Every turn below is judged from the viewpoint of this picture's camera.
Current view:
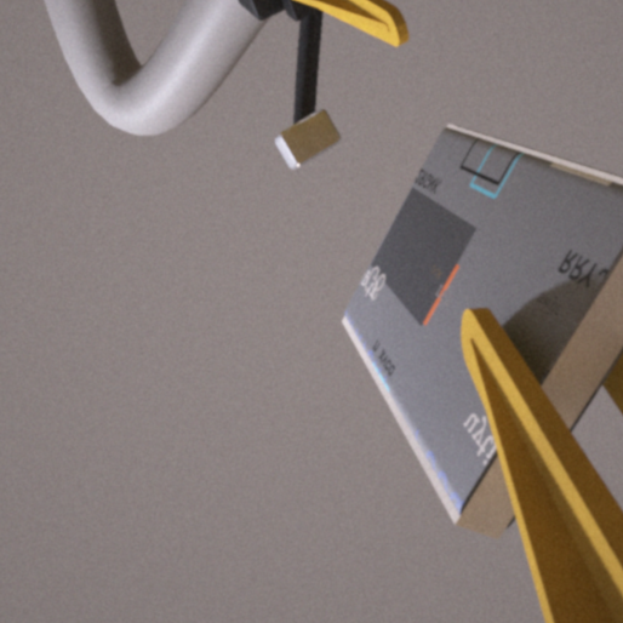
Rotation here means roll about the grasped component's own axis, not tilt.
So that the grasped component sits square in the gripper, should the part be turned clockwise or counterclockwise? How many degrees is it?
counterclockwise, 30 degrees

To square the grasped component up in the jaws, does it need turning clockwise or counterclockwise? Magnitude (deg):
counterclockwise, 30 degrees
